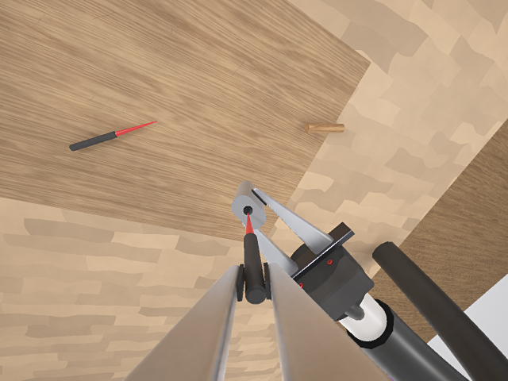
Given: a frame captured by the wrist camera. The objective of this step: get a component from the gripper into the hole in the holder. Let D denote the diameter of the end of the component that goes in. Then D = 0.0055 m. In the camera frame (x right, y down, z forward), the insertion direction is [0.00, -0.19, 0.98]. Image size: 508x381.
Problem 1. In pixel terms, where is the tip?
[248, 213]

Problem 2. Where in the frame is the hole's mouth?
[248, 210]

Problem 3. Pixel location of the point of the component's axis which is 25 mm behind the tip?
[249, 225]

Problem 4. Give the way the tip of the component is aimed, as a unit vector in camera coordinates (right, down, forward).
[-0.05, -0.19, 0.98]

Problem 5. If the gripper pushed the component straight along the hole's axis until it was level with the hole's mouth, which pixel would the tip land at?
[248, 212]

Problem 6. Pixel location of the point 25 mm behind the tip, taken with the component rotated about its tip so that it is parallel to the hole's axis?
[247, 225]

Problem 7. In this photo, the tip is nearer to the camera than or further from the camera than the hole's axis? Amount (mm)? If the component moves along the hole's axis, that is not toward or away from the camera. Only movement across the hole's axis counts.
1.3 mm further

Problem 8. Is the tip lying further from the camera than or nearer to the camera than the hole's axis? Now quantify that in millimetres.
1.3 mm further

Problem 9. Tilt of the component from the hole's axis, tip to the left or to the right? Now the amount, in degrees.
3° left

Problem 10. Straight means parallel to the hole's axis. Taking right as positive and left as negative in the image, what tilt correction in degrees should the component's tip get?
3°
